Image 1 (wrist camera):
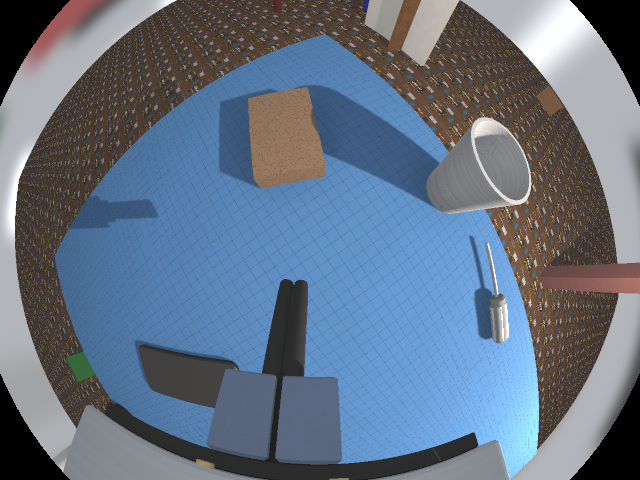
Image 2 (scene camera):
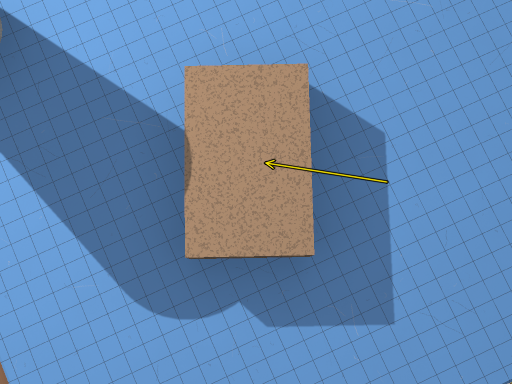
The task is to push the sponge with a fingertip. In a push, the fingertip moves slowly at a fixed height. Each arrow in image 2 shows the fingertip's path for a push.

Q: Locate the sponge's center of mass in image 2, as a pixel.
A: [248, 163]
